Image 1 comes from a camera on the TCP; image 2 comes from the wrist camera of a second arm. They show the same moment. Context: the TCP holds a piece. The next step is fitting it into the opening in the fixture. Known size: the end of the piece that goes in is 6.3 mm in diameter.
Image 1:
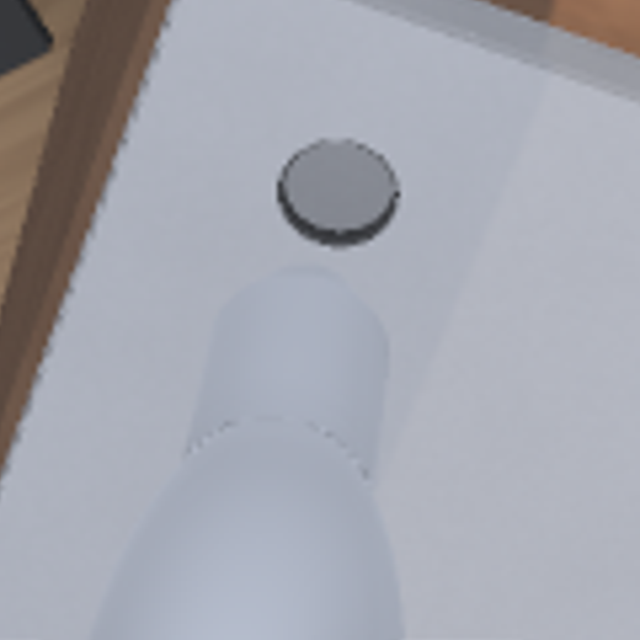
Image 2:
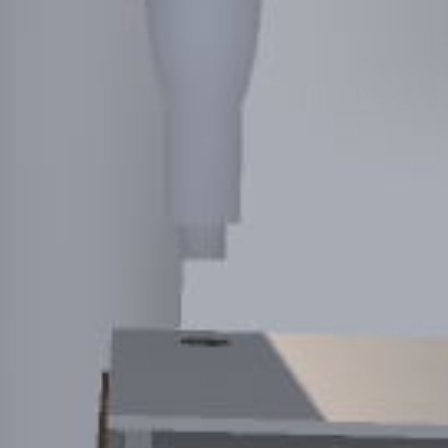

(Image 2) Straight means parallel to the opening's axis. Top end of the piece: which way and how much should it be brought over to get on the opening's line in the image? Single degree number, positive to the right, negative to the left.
2°
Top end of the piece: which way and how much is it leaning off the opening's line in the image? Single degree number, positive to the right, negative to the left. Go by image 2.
-2°
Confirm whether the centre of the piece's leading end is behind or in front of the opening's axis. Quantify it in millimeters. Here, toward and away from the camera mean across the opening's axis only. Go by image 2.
1.6 mm in front
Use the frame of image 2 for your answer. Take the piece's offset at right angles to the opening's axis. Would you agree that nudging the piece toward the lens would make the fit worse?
Yes
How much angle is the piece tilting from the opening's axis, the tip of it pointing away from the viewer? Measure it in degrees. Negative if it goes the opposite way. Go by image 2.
1
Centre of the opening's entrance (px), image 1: [338, 194]
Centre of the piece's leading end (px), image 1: [307, 308]
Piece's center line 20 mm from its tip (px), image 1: [273, 505]
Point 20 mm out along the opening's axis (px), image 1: [323, 368]
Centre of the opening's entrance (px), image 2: [205, 342]
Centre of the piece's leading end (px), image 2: [202, 258]
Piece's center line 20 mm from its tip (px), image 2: [203, 106]
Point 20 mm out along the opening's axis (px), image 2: [210, 195]
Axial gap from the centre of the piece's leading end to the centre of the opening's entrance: 11.6 mm
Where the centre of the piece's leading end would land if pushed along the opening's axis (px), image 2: [199, 343]
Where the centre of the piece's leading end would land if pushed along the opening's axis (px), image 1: [316, 210]
